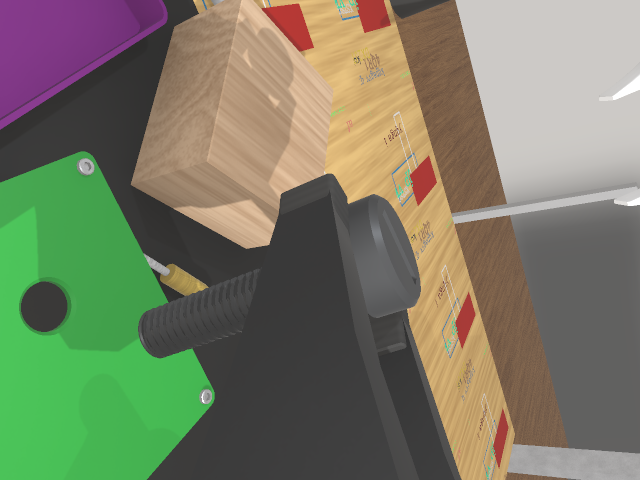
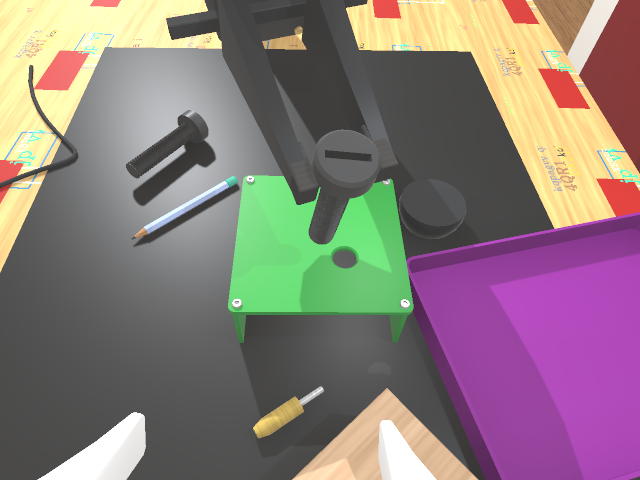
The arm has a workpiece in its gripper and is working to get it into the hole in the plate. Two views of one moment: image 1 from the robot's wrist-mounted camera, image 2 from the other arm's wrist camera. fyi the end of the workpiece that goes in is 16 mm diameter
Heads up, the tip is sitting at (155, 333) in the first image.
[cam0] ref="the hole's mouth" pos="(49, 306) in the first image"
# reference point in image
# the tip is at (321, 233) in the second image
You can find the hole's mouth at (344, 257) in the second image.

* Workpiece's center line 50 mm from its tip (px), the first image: (293, 285)
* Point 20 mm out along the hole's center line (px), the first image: (85, 301)
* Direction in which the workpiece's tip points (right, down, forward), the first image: [-0.87, 0.33, 0.36]
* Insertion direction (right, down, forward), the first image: [-0.83, 0.14, 0.54]
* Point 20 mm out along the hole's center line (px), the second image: (347, 238)
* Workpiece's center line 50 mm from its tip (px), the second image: (335, 191)
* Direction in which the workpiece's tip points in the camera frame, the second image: [-0.14, 0.40, 0.90]
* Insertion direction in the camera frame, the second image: [-0.04, 0.62, 0.78]
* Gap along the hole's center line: 0.0336 m
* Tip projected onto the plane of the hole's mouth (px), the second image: (319, 265)
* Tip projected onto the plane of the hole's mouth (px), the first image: (91, 337)

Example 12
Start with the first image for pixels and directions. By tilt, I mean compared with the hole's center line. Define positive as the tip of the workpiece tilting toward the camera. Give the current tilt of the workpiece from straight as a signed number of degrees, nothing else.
10

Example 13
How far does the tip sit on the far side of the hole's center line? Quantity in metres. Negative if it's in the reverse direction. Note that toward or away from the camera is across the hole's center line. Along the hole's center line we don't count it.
0.0146

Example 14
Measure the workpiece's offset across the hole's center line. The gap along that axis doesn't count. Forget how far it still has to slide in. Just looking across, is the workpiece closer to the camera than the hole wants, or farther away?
farther away

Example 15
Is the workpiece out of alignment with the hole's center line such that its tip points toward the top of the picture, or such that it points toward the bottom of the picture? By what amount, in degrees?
Down, 12 degrees

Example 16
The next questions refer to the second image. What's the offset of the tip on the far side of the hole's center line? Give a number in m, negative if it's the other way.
-0.0090

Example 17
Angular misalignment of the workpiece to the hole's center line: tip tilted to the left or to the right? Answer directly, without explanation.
Left

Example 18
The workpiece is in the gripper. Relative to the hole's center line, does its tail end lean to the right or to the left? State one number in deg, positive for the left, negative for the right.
-8

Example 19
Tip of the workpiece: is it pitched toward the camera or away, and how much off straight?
Away, 14°

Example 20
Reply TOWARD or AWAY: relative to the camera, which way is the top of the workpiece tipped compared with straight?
TOWARD
